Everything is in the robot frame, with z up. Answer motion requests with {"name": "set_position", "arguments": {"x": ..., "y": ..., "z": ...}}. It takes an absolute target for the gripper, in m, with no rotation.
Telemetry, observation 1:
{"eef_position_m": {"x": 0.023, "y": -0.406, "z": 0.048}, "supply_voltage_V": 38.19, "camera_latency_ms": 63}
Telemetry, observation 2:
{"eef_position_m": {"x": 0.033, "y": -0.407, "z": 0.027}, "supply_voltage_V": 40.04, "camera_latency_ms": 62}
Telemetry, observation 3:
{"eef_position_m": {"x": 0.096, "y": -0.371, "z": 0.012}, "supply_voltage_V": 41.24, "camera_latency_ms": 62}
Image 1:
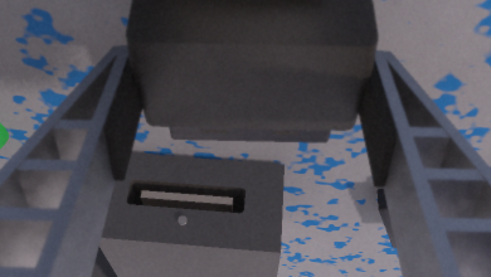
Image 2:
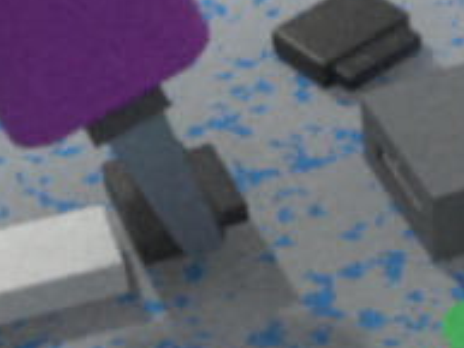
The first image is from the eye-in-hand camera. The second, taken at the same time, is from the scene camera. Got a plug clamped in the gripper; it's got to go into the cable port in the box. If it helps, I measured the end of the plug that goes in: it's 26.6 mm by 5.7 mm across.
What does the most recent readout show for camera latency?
62 ms
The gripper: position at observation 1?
{"x": 0.023, "y": -0.406, "z": 0.048}
